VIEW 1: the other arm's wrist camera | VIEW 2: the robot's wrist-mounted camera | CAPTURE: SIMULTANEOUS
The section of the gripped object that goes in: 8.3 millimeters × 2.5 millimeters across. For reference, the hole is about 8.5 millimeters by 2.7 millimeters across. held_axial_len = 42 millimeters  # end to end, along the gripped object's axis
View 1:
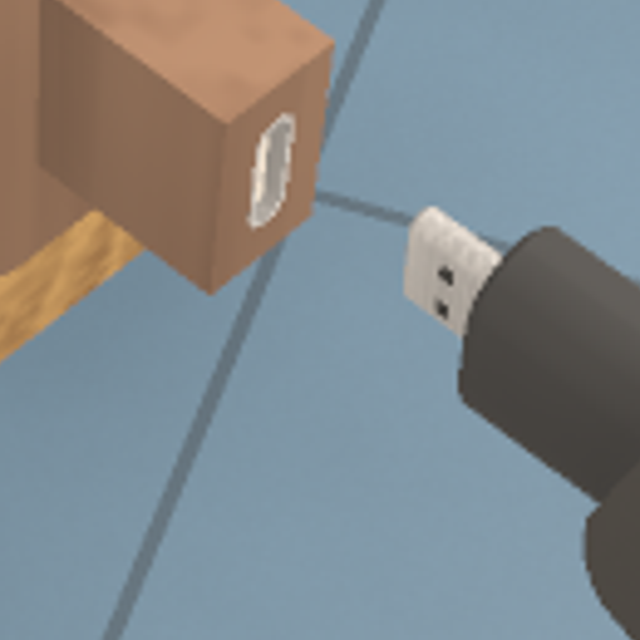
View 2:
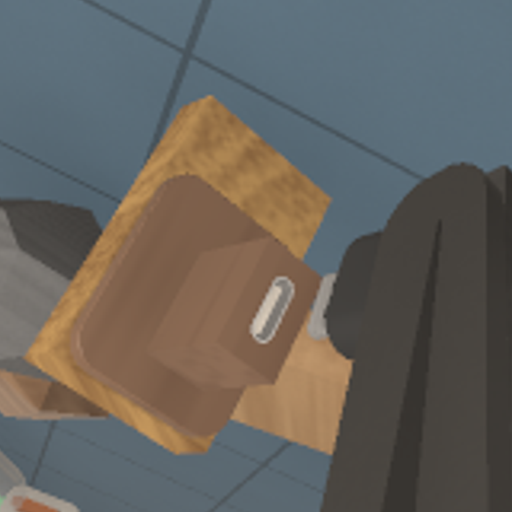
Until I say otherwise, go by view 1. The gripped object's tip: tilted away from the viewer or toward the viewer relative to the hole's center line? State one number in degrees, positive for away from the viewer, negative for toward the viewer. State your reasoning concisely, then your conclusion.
If it were straight, the gripped object would be seen about 68° from end-on
It's seen about 71° from end-on
Its rear end leans 71 - 68 = 3° away from the viewer, so its tip points toward the viewer
Answer: -3

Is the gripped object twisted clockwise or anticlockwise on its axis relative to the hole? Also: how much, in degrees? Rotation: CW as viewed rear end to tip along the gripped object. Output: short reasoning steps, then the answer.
Across its tip, its midline runs from (403, 262) to (429, 236)
Matched to the hole, that would run from (403, 260) to (428, 238)
So it's rolled about 7° anticlockwise
Answer: Anticlockwise, 7°

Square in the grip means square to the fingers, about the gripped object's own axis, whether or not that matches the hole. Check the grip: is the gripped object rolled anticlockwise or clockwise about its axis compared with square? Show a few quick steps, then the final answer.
Across its tip, its midline runs from (403, 262) to (429, 236)
Square in the fingers, that would run from (403, 260) to (429, 238)
So it's rolled about 7° anticlockwise
Answer: Anticlockwise
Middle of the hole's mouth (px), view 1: (270, 172)
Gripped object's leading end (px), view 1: (416, 249)
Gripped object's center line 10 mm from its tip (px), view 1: (540, 340)
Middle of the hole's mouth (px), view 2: (272, 309)
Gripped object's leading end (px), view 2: (321, 306)
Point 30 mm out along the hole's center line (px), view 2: (439, 281)
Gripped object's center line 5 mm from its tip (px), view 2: (348, 300)
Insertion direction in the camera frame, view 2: [-0.74, 0.19, 0.65]
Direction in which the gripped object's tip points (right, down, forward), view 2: [-0.73, 0.24, 0.64]
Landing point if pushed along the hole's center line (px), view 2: (263, 316)
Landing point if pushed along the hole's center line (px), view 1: (280, 149)
